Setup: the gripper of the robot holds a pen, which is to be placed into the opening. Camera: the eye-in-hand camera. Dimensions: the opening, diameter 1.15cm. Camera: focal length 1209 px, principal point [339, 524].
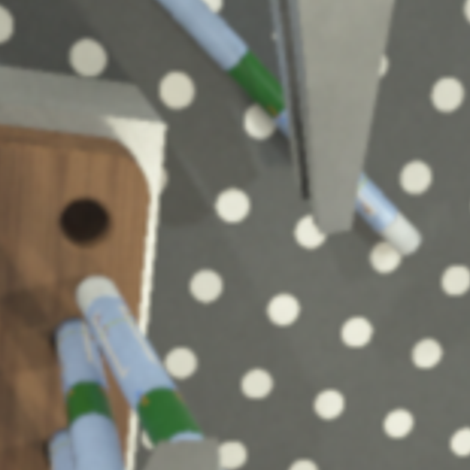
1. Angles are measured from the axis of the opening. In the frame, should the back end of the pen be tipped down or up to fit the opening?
up
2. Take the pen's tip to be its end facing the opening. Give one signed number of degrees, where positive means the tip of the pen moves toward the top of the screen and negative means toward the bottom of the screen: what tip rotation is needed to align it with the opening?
-5
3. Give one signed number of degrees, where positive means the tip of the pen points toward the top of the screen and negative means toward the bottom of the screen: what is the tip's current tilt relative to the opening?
5
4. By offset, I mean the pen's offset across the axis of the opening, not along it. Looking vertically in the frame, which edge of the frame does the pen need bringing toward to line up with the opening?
The top edge
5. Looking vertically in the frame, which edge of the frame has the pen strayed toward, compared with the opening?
The bottom edge
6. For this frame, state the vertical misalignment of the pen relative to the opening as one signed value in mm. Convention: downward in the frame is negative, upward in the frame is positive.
-16 mm
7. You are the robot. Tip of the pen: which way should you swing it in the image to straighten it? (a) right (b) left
a
